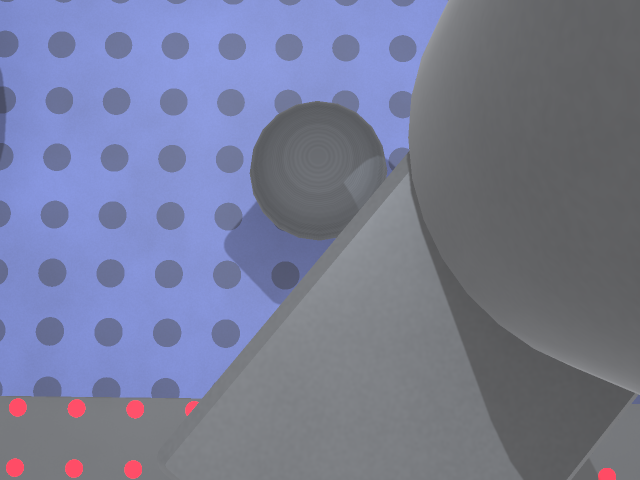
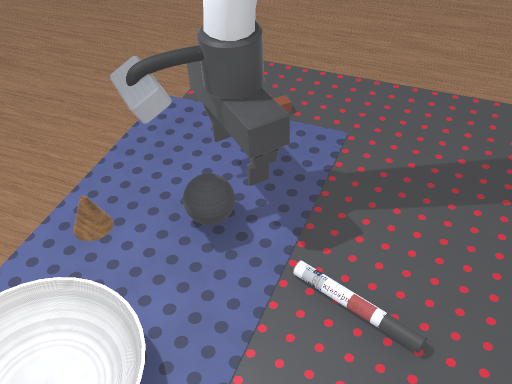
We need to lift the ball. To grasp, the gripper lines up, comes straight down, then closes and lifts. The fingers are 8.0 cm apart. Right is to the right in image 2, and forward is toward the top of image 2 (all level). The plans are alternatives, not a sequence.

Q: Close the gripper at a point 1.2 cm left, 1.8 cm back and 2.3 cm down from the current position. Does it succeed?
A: No

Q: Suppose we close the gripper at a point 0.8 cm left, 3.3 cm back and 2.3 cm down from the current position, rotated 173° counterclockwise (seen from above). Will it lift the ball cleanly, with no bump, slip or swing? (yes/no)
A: no
